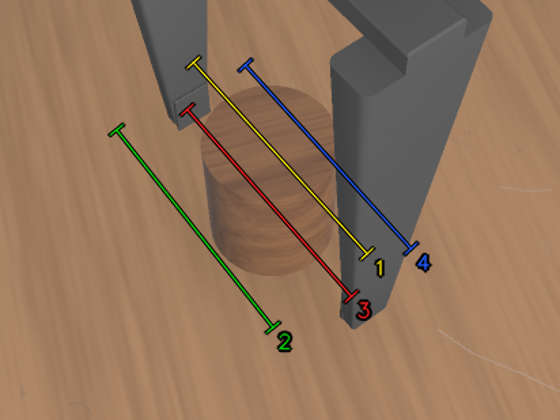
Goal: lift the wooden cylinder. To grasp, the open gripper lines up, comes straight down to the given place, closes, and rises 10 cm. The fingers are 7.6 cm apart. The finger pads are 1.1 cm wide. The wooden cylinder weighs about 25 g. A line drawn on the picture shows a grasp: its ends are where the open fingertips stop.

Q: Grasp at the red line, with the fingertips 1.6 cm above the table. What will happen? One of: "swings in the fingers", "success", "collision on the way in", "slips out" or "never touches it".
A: success
